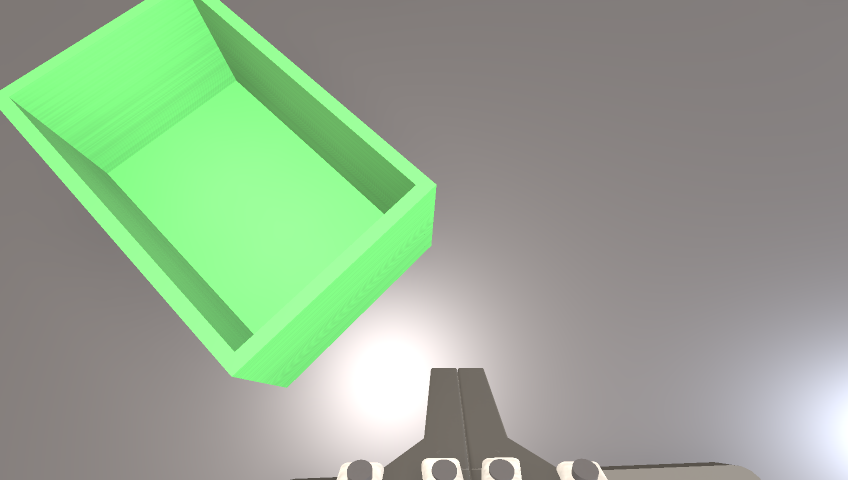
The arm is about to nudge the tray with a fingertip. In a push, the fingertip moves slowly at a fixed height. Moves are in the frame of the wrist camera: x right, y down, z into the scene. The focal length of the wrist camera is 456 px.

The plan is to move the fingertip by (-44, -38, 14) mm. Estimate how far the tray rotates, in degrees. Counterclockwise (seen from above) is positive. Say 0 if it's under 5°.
0
